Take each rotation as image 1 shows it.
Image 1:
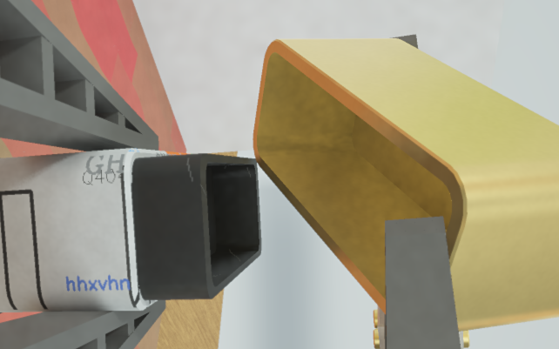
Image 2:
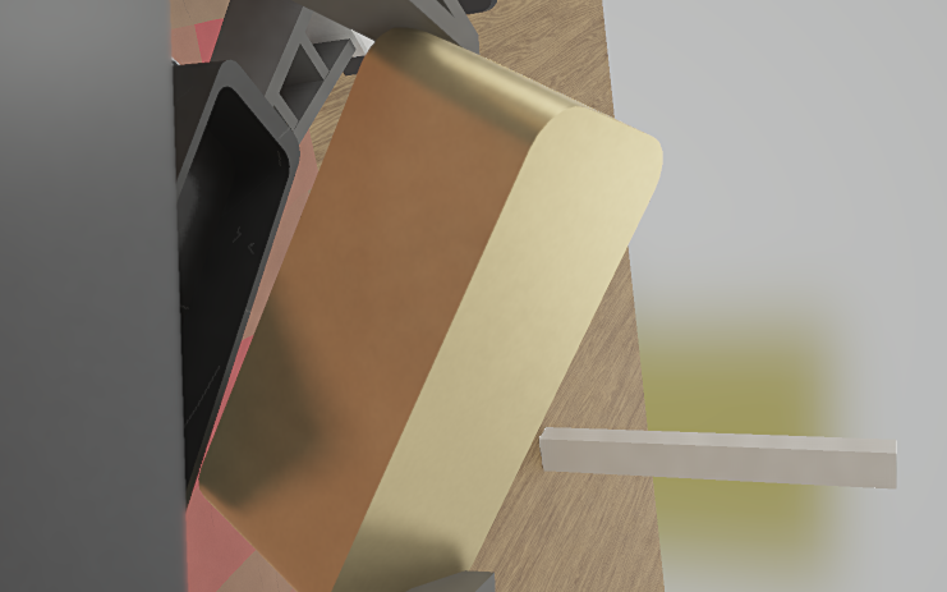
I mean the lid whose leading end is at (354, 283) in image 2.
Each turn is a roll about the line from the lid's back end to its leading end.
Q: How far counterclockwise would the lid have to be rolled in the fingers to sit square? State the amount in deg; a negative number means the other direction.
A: -5
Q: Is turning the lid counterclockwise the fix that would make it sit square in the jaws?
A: no
